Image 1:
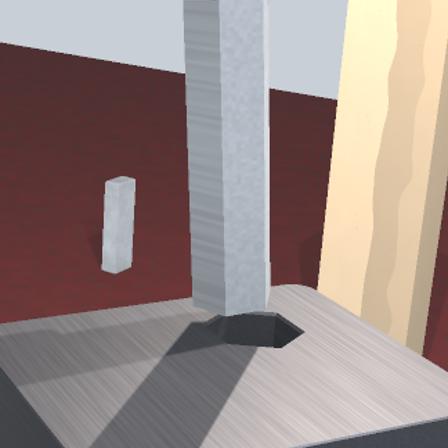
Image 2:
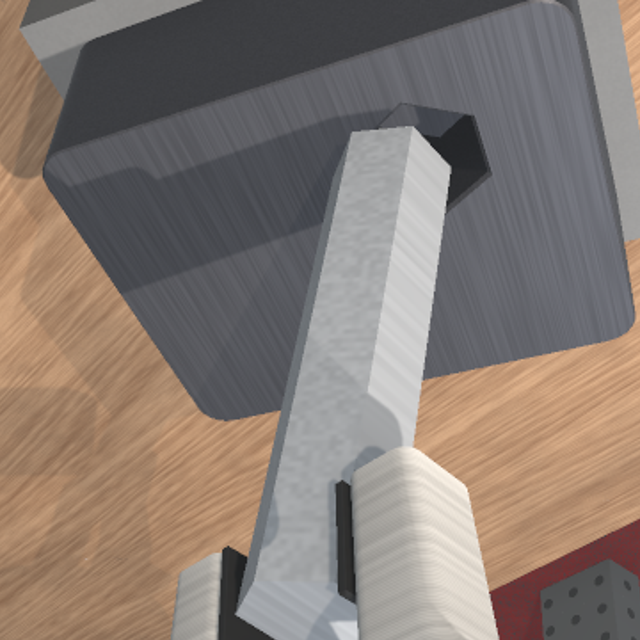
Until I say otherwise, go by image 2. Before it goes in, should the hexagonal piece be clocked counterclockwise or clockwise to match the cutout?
clockwise
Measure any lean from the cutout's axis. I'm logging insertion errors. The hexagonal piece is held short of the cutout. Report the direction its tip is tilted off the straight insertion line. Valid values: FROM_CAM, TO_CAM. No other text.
TO_CAM
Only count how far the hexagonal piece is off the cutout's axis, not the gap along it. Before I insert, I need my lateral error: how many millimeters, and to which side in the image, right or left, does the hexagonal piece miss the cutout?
5 mm, left
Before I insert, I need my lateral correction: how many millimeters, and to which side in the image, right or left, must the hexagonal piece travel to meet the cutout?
5 mm, right
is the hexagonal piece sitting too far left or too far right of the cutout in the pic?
too far left
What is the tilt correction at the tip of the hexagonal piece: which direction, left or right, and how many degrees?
Left, 5.7°
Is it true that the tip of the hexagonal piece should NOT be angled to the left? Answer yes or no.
no
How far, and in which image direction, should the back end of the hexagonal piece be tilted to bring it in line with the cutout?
5.7° to the right
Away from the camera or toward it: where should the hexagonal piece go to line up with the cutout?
Away from it
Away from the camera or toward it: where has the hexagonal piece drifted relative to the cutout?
Toward it
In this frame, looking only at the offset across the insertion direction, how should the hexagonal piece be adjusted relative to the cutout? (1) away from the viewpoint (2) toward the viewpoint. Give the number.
1
